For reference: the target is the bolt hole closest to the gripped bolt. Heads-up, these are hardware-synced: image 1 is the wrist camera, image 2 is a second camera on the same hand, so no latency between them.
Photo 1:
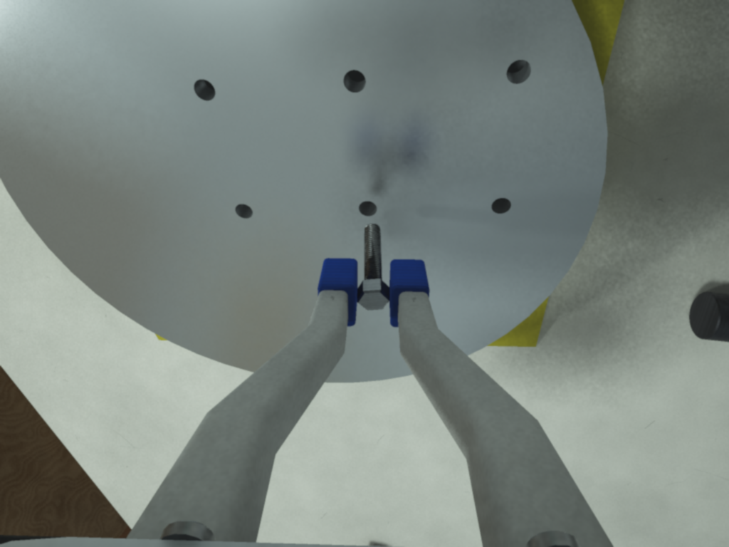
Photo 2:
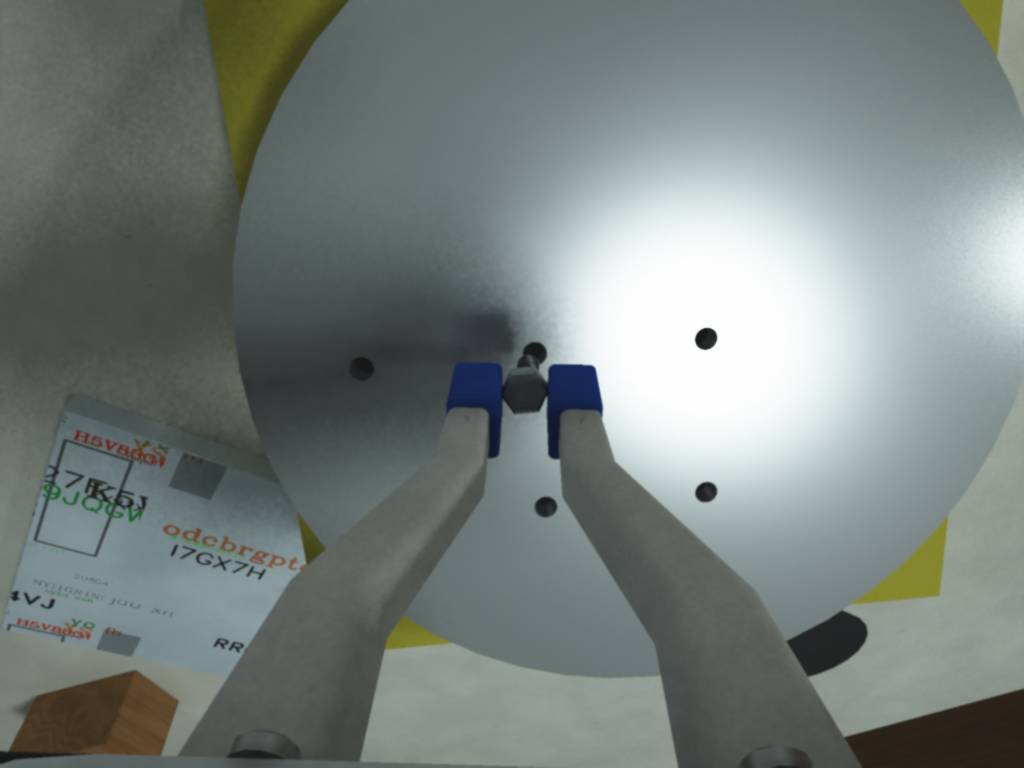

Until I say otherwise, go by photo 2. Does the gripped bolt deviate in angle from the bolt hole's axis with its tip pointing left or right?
Right
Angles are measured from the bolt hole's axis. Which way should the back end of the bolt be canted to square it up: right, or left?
It should be canted right.
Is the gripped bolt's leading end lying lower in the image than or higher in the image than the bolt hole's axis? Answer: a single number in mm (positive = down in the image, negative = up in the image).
+0.2
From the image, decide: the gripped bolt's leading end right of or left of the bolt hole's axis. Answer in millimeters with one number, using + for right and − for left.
-2.3
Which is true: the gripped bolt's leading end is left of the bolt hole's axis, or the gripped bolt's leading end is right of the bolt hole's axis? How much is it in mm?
Left, 2.3 mm
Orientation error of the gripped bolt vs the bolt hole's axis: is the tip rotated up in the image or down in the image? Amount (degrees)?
Down, 3°
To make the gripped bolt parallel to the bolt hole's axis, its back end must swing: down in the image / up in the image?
Down
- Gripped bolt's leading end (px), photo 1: [372, 229]
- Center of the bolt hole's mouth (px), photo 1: [367, 208]
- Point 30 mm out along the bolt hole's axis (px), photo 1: [358, 273]
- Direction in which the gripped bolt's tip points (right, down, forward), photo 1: [0.00, -0.72, 0.69]
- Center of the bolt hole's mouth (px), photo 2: [534, 353]
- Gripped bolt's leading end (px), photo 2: [528, 365]
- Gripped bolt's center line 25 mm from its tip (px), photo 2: [525, 389]
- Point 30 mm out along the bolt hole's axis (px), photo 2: [547, 387]
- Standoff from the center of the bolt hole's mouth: 10.7 mm
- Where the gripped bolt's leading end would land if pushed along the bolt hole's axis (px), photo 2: [525, 354]
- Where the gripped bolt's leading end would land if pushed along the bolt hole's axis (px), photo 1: [375, 208]
